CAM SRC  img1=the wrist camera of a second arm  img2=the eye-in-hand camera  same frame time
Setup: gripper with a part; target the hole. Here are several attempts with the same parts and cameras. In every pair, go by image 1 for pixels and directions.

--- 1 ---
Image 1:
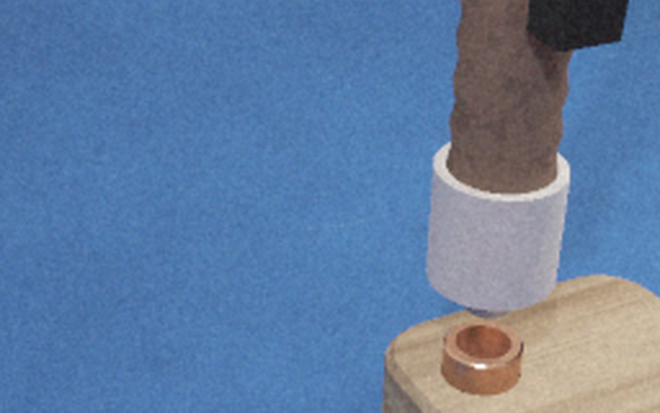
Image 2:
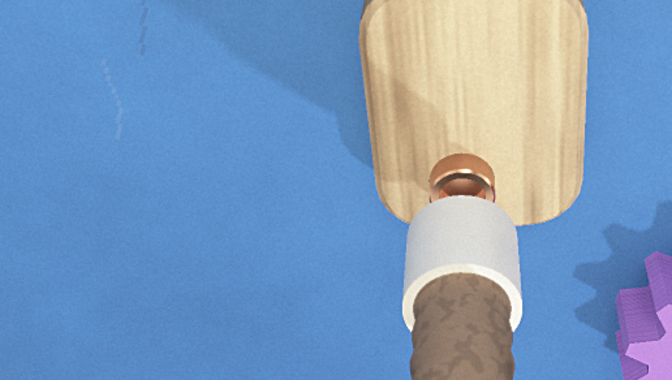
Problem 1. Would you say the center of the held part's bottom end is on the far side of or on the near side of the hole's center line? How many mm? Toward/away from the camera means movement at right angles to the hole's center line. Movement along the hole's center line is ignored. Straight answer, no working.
0.0 mm
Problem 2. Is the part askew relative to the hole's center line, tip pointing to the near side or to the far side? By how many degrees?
0°
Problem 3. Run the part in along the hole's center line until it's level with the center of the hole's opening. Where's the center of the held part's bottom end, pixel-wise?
(483, 342)
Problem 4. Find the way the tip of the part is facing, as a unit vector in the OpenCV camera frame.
[-0.05, 0.82, 0.57]

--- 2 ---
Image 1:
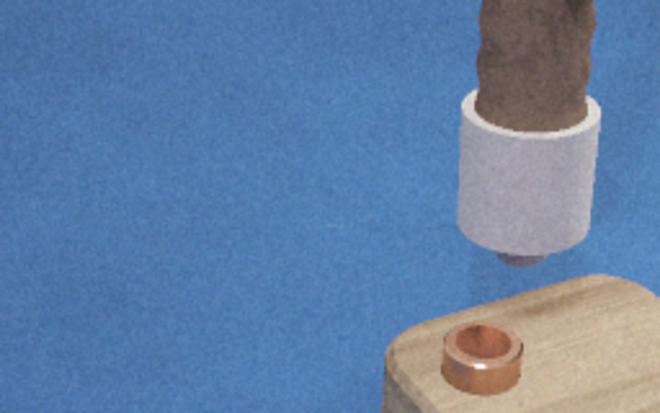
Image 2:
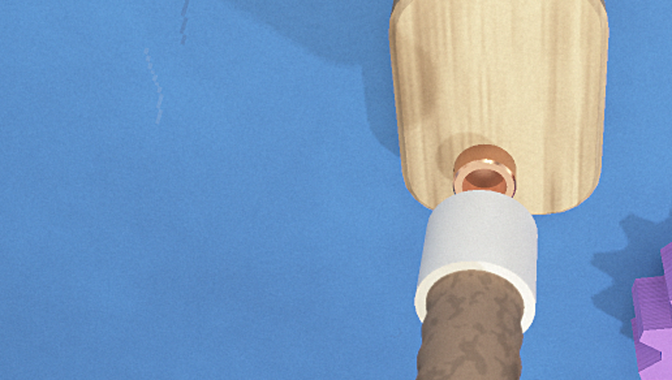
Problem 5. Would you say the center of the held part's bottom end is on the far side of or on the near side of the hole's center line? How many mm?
far side, 2.7 mm
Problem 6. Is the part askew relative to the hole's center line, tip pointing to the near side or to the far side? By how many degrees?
near side, 1°
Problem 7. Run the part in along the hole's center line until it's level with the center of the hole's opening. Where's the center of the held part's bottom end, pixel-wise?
(510, 335)
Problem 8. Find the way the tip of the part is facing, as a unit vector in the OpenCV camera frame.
[-0.01, 0.84, 0.55]

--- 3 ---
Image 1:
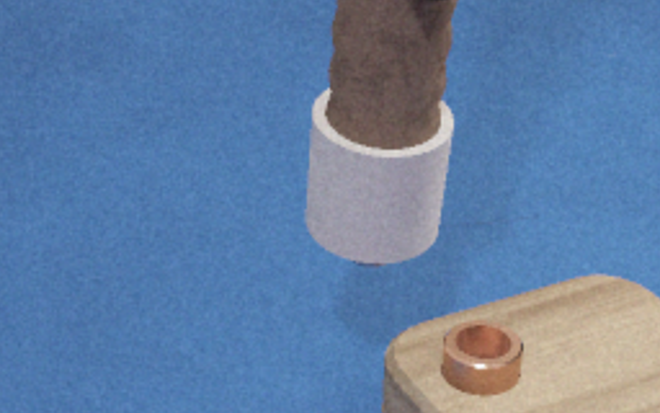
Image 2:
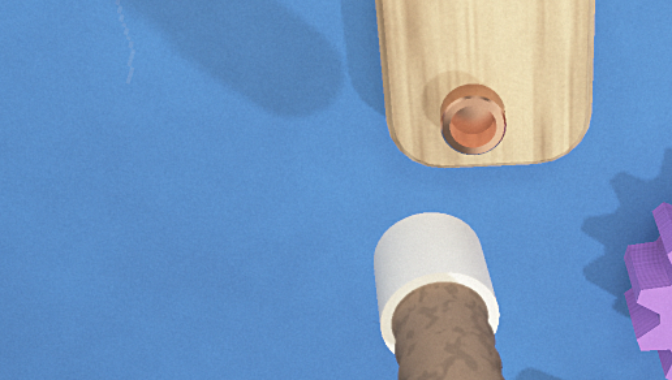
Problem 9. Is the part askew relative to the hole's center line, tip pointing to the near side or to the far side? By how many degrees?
far side, 6°
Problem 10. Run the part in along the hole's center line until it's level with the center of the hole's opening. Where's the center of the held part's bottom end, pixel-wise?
(365, 333)
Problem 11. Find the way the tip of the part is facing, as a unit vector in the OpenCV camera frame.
[-0.10, 0.75, 0.66]

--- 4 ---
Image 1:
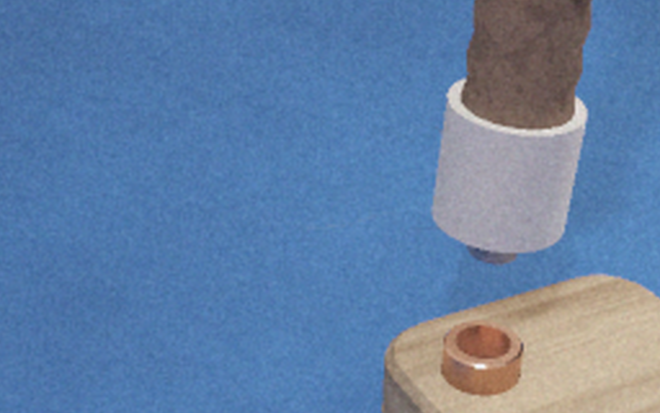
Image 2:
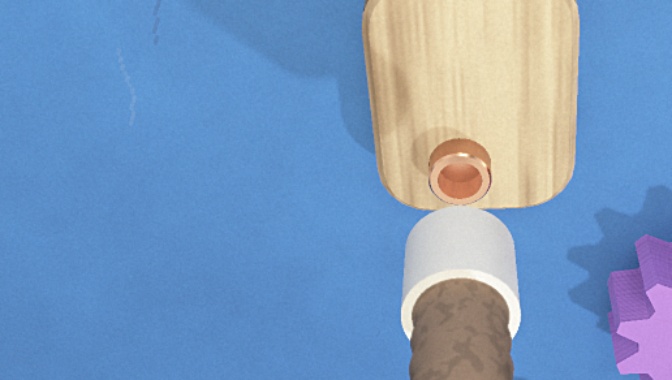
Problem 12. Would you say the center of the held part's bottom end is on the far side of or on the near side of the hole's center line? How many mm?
near side, 0.1 mm
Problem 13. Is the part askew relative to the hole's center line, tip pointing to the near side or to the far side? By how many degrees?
near side, 1°
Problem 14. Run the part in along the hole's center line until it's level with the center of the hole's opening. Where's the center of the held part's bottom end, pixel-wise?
(482, 342)
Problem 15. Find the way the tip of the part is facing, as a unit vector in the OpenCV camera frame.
[-0.11, 0.82, 0.55]

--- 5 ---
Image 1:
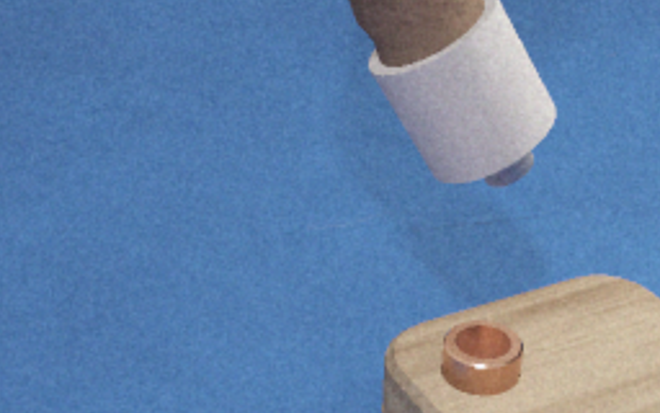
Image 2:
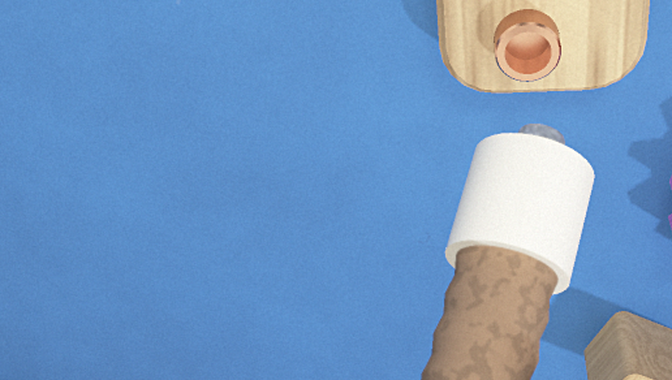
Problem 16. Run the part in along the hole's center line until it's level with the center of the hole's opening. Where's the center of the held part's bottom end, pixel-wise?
(491, 342)
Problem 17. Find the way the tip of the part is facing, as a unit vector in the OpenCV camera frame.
[0.48, 0.73, 0.49]
